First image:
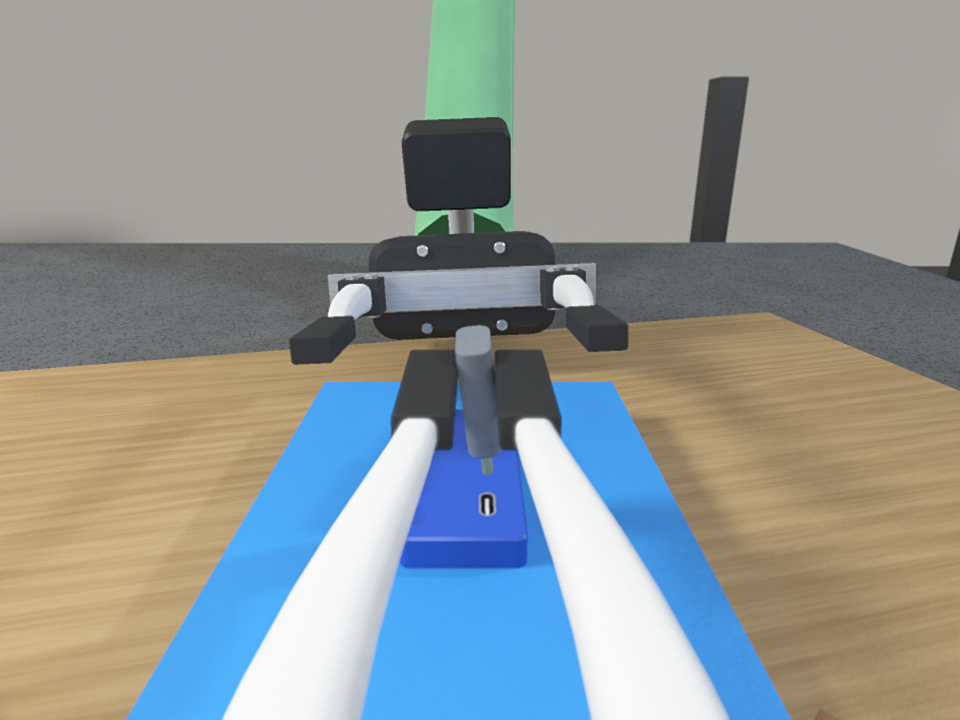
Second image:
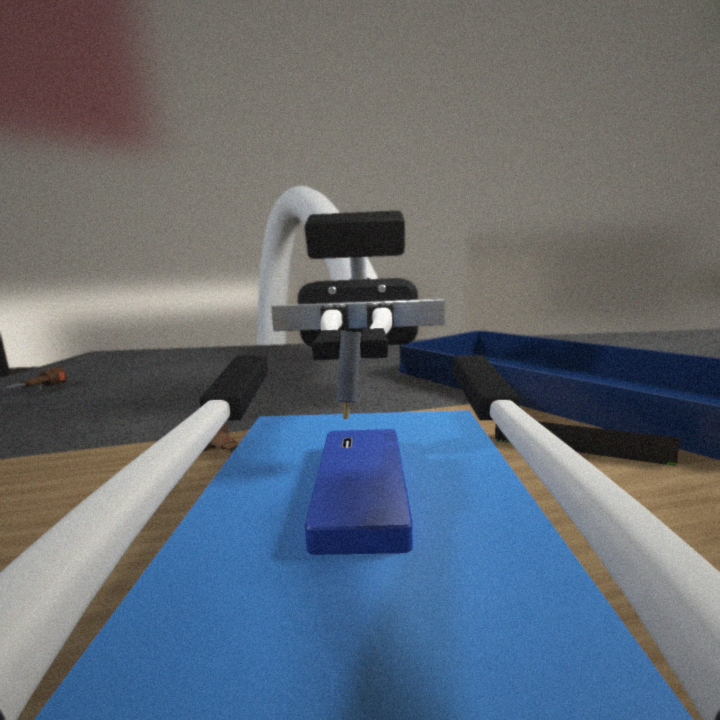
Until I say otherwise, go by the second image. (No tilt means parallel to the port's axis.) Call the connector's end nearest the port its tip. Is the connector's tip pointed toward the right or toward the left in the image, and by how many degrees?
Toward the left, 6°
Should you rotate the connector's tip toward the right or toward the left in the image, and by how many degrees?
Toward the right, 6°
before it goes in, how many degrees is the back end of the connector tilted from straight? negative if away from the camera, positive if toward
-8°
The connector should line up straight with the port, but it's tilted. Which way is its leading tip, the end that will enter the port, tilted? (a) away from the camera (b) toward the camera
b
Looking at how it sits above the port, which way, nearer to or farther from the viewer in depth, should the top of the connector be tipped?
Toward the viewer
